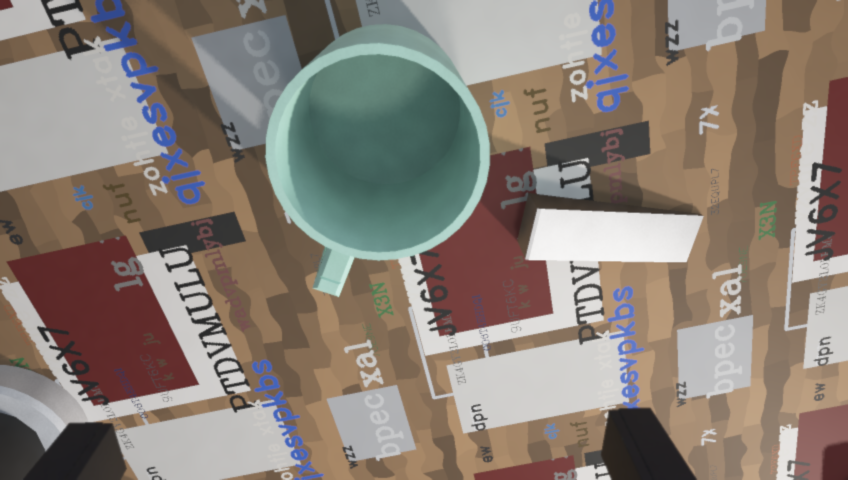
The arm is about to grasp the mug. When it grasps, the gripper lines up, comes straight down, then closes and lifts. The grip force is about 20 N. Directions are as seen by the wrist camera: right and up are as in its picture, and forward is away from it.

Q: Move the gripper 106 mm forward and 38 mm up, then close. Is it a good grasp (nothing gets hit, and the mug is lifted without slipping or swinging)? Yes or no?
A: No

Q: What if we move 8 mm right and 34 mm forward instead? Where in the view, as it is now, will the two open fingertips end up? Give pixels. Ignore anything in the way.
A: [217, 400] and [594, 390]
